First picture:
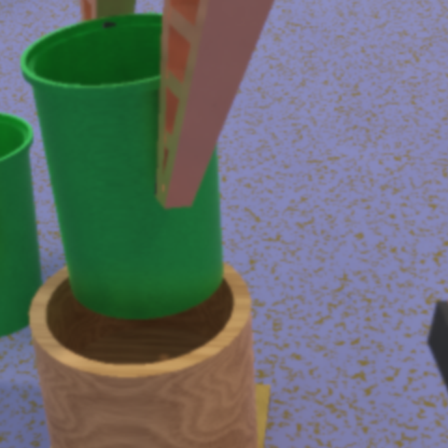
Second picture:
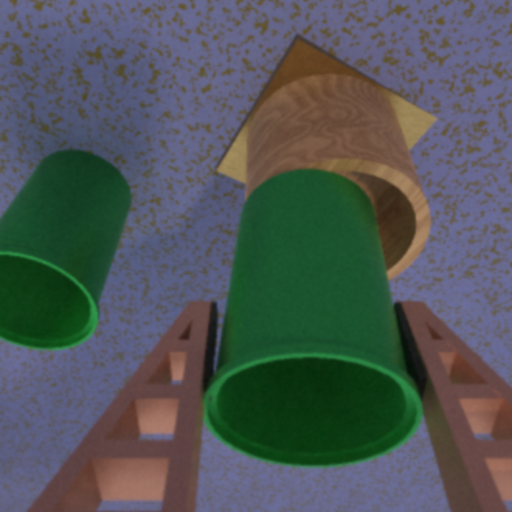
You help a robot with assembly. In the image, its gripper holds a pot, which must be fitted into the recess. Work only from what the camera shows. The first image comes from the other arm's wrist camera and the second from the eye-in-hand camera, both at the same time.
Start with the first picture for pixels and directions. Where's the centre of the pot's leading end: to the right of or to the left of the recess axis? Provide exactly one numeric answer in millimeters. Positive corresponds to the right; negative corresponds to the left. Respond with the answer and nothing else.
+2
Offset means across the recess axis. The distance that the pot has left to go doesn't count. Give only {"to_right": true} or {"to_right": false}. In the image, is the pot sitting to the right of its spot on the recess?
{"to_right": true}
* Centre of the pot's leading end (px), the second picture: (307, 224)
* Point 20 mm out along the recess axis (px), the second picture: (345, 293)
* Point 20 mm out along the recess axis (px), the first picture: (129, 226)
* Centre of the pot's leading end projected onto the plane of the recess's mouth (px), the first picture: (147, 279)
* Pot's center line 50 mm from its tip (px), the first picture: (120, 65)
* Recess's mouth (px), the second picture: (336, 235)
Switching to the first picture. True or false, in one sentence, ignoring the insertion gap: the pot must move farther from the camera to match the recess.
False, it must not move farther from the camera.
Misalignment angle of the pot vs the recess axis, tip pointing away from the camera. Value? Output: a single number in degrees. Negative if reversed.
-3
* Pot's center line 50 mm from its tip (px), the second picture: (309, 399)
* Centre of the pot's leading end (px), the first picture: (146, 275)
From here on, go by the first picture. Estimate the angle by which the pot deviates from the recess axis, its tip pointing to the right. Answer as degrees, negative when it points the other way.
+1
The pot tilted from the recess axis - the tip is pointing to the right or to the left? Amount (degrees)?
Right, 1 degree
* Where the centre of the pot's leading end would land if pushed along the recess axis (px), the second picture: (306, 221)
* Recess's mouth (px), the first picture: (138, 304)
